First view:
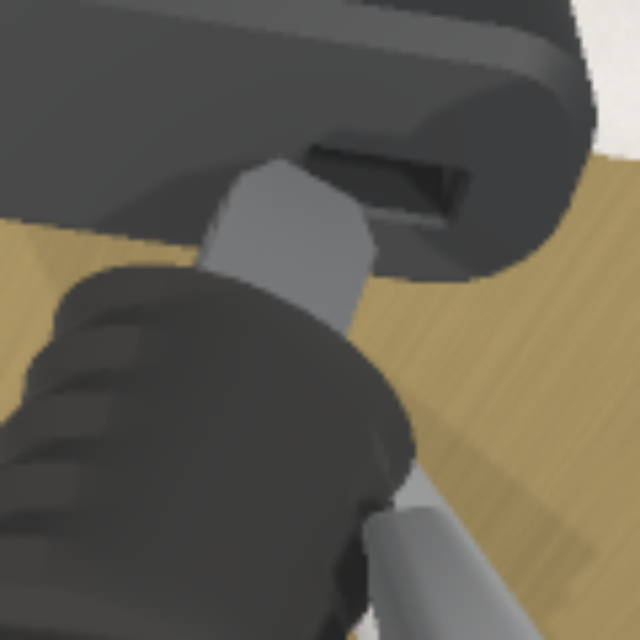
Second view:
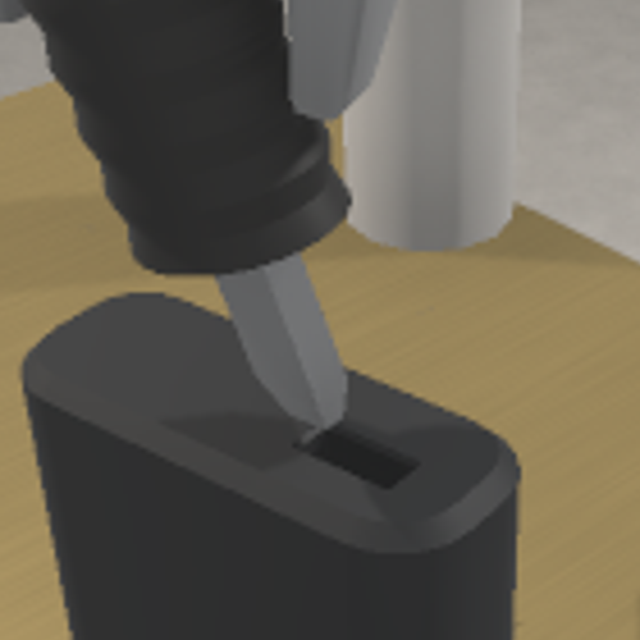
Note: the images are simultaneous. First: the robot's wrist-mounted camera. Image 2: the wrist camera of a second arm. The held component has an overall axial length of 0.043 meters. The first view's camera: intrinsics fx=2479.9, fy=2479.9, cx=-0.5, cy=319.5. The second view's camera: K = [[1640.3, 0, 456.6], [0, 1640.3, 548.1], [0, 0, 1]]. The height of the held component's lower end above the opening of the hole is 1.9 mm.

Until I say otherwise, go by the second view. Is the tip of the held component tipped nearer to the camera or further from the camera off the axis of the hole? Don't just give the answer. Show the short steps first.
If it were straight, the held component would be seen about 55° from end-on
It's seen about 62° from end-on
Its back end leans 62 - 55 = 7° further from the camera, so its tip points nearer to the camera
Final answer: nearer
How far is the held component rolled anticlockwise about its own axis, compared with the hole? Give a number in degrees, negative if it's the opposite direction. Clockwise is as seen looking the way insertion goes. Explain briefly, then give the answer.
Across its tip, its midline runs from [306, 422] to [325, 409]
Matched to the hole, that would run from [308, 422] to [323, 409]
So it's rolled about 14° clockwise
Final answer: -14
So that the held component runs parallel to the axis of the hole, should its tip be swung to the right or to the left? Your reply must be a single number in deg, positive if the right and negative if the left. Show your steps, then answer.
Tip at [316, 416]
30 mm back along its center line: [188, 94]
If it were straight, that would be at [298, 91]
The difference has a component of 111.4 px to the left
At about 13.15 px/mm, that's 111.4 / 13.15 = 8.5 mm
Its back end leans asin(8.5 / 30) = 16° that way, so its tip points to the right
Final answer: -16
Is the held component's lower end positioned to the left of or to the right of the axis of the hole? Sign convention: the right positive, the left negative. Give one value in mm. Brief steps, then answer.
Tip at [316, 416], hole at [356, 454]
Gap along the axis ≈ 1.9 mm
Pushed straight in, it lands at [317, 434]
Its miss has a component of 38.0 px to the left
Scale that way ≈ 11.46 px/mm
Offset = 38.0 / 11.46 = 3.3 mm
Final answer: -3.3
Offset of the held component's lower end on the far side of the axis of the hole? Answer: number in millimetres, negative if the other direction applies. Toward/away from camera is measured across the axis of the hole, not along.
3.2
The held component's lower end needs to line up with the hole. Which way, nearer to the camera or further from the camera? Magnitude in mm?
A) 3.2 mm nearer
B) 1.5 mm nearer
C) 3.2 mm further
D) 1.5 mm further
A
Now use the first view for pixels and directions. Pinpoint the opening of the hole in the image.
[380, 187]
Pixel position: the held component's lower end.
[312, 190]
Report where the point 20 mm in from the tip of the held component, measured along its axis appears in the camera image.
[227, 405]
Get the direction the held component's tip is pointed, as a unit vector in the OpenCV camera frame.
[0.33, -0.65, 0.68]
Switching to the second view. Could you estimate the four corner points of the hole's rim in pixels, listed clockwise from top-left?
[296, 445], [325, 423], [415, 463], [388, 486]
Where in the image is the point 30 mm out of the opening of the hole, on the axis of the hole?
[344, 132]
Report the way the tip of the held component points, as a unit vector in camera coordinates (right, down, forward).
[0.28, 0.78, 0.56]
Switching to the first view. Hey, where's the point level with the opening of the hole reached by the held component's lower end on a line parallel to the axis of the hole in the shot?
[310, 171]
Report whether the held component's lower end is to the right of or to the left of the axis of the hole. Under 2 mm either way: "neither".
left
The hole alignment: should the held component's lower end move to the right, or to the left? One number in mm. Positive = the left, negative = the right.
-4.2
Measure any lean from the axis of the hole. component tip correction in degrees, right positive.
-17
